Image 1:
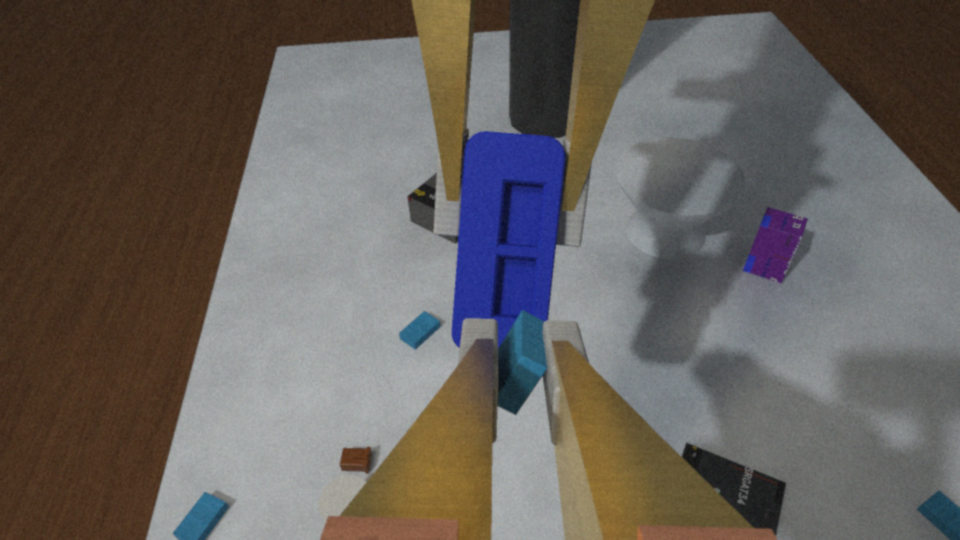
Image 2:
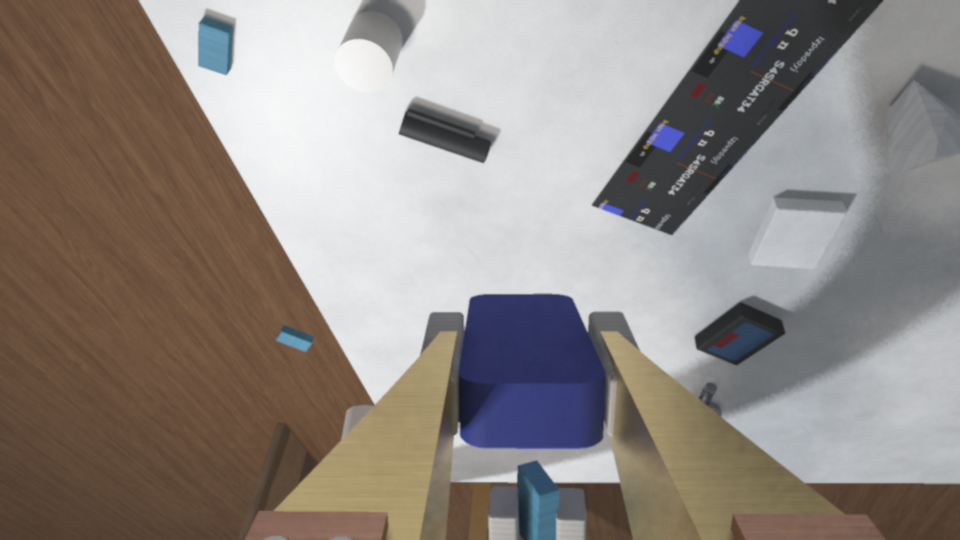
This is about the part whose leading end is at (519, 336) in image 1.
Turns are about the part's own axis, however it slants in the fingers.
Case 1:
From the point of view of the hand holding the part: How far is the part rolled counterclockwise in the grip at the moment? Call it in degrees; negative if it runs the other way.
-28

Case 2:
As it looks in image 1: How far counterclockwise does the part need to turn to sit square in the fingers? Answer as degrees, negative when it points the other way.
+28

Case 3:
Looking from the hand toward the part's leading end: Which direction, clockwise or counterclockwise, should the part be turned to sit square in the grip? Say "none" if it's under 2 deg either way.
Counterclockwise
